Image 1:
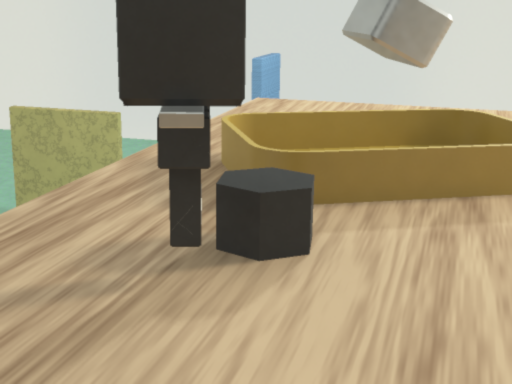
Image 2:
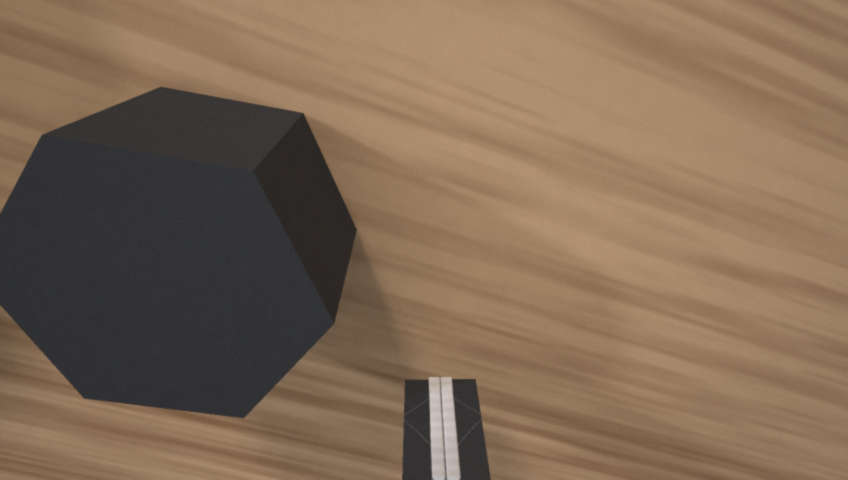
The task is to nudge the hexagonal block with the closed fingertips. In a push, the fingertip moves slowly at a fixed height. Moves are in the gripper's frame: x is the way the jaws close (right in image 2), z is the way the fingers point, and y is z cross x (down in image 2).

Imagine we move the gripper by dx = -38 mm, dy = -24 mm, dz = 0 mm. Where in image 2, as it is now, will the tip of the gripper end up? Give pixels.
(254, 312)

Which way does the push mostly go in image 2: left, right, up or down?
left

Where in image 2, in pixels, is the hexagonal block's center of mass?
(200, 246)

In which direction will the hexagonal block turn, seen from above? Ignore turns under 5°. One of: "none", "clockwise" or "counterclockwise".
clockwise

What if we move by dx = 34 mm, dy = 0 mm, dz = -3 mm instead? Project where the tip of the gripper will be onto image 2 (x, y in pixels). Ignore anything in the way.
(592, 408)

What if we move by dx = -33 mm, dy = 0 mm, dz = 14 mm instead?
(306, 358)
